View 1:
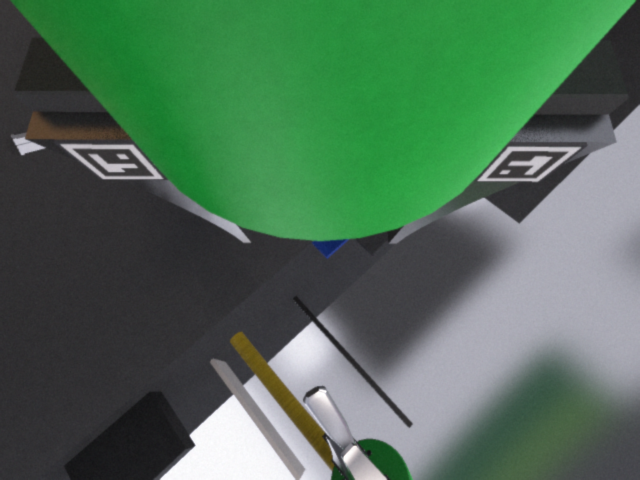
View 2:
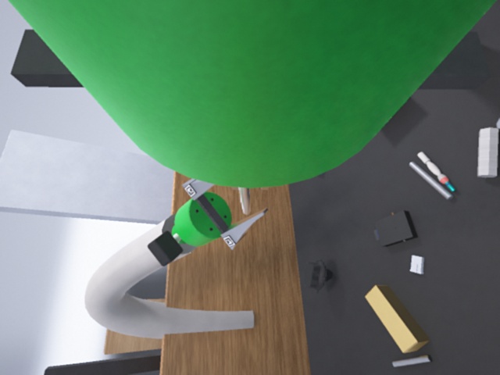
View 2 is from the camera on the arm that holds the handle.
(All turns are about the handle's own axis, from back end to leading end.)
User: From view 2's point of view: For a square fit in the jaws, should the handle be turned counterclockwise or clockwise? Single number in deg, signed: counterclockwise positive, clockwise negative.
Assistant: -15
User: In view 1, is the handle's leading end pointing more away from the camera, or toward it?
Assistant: Toward
